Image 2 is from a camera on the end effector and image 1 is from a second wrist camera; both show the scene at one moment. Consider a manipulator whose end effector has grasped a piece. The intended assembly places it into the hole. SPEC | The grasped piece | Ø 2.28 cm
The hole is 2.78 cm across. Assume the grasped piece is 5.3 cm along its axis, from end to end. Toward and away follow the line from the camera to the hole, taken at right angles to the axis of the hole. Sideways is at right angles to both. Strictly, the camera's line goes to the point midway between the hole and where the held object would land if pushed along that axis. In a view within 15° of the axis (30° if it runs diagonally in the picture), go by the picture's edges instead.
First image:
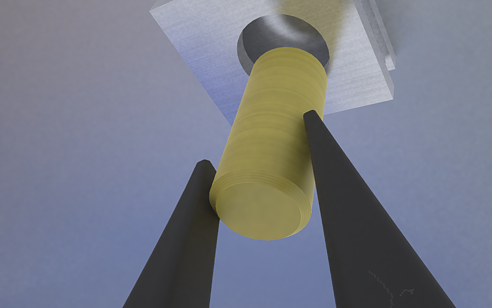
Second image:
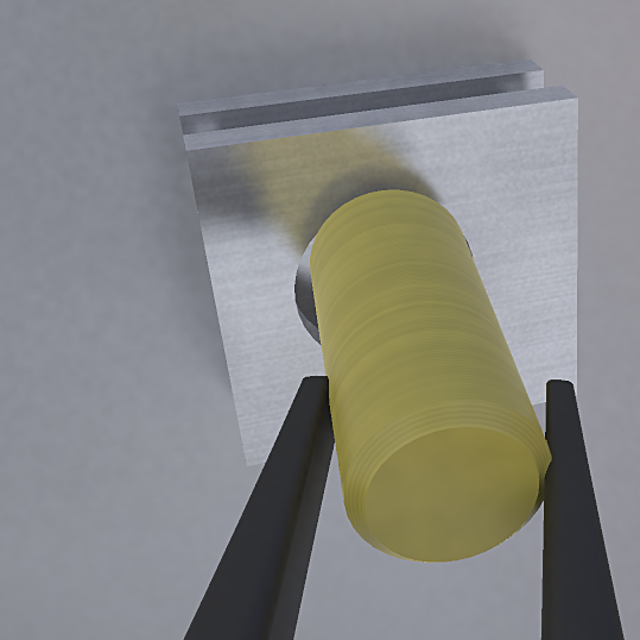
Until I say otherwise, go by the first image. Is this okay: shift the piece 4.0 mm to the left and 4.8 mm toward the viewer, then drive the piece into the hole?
Not yet. Tilt the piece's rear end 2° to the left and 6° away from the viewer, pivoting on its tip. Then make that move, and slide it straight in.
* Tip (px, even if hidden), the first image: (289, 77)
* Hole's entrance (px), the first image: (282, 56)
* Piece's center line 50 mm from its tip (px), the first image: (260, 201)
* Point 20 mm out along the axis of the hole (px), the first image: (267, 100)
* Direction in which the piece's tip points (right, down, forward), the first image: [0.20, -0.67, 0.72]
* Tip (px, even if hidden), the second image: (387, 254)
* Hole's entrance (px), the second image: (386, 284)
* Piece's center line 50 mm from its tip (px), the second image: (447, 476)
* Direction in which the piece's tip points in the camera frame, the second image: [-0.23, -0.54, 0.81]
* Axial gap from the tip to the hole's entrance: 2.5 mm
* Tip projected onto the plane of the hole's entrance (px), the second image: (384, 247)
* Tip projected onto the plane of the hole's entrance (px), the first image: (290, 72)
